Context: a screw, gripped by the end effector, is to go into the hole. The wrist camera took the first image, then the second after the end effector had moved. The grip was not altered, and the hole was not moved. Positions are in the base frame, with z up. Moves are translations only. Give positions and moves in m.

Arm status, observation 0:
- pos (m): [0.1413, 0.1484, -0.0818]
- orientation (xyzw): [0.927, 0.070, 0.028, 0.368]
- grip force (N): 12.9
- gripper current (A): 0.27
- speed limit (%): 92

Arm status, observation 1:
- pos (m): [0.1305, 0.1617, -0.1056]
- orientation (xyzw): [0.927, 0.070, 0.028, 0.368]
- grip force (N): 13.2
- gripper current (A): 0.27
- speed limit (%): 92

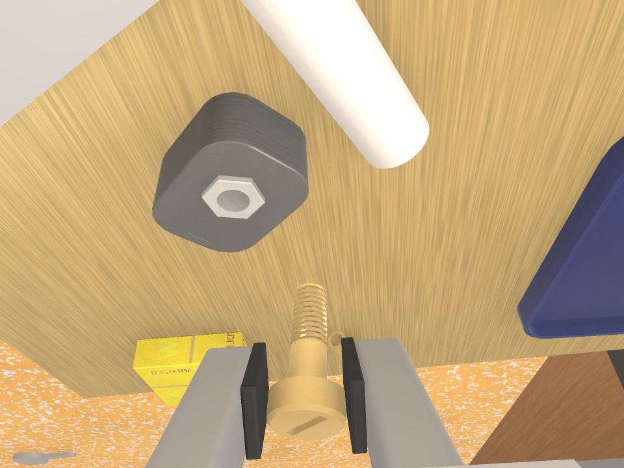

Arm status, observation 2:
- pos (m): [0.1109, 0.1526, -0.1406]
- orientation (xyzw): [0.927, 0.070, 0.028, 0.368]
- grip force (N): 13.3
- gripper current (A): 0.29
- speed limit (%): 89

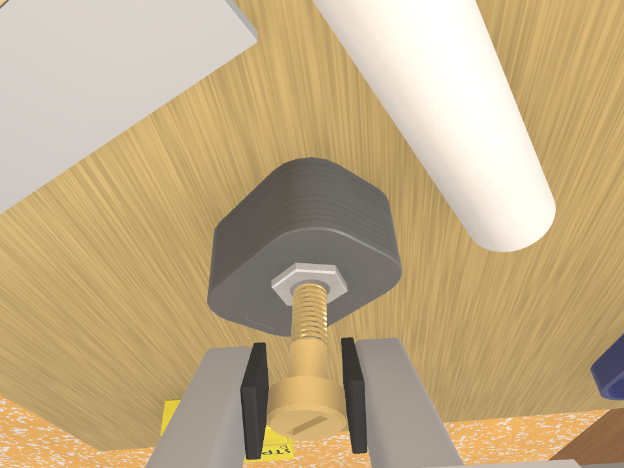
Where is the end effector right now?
[0.1109, 0.1526, -0.1406]
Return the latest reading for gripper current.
0.29 A
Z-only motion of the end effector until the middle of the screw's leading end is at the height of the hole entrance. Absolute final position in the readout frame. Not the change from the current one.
[0.1109, 0.1526, -0.1412]
